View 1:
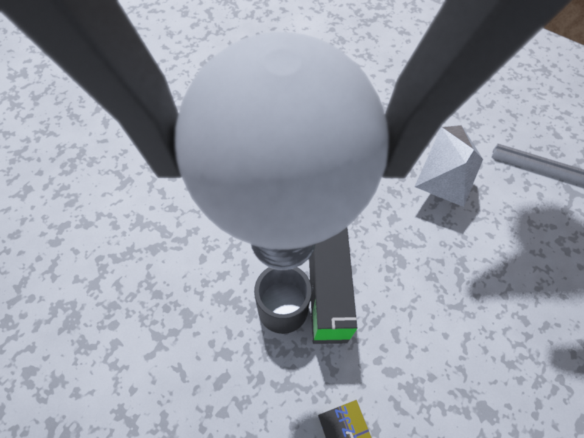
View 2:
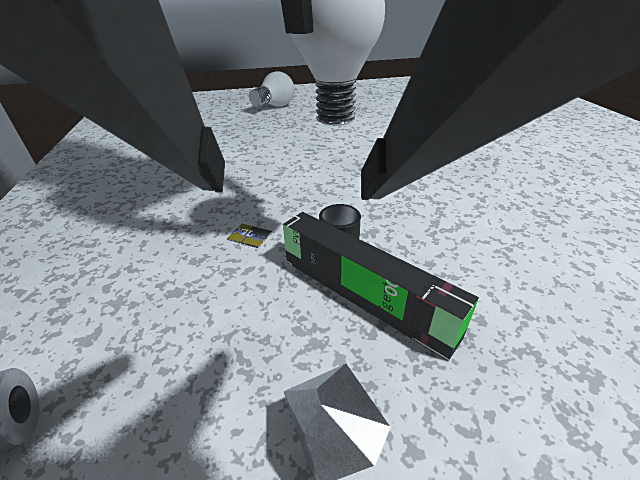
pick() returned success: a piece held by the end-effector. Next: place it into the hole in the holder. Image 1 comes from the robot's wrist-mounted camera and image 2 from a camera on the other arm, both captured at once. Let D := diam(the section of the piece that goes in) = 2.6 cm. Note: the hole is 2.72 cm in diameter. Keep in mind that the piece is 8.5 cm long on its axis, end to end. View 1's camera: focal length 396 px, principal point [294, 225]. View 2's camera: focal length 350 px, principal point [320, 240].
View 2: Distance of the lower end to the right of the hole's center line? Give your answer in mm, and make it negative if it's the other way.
-4
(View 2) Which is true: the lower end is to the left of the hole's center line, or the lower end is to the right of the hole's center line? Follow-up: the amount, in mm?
Left, 4 mm
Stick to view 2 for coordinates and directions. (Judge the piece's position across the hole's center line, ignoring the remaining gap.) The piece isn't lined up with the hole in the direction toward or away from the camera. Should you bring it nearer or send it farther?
Nearer
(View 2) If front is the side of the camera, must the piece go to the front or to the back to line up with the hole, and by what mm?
To the front, 3 mm.
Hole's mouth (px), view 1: [283, 289]
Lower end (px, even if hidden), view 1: [282, 240]
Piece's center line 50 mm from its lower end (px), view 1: [282, 164]
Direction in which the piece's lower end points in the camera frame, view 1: [-0.02, 0.46, 0.89]
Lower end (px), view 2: [335, 119]
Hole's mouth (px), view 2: [339, 215]
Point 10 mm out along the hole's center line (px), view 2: [340, 204]
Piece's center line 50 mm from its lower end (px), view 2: [335, 31]
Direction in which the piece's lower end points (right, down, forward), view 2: [0.03, 0.79, 0.62]
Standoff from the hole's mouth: 74 mm
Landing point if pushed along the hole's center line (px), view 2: [335, 212]
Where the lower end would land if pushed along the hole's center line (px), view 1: [283, 298]
